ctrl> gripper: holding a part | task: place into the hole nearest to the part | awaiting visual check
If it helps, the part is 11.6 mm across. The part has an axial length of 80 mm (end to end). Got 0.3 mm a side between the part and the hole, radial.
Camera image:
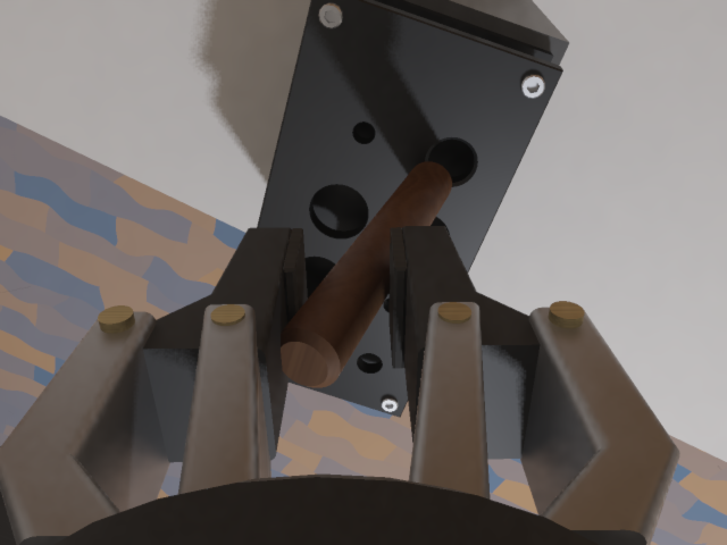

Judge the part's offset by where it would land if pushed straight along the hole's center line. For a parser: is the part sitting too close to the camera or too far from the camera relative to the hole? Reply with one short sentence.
It is too far from the camera.
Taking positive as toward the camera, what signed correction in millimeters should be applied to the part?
+4 mm
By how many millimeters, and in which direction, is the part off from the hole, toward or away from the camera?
4 mm away from the camera
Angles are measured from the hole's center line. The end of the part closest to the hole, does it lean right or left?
It leans right.
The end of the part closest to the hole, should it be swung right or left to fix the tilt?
It should be swung left.
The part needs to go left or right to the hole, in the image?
Right
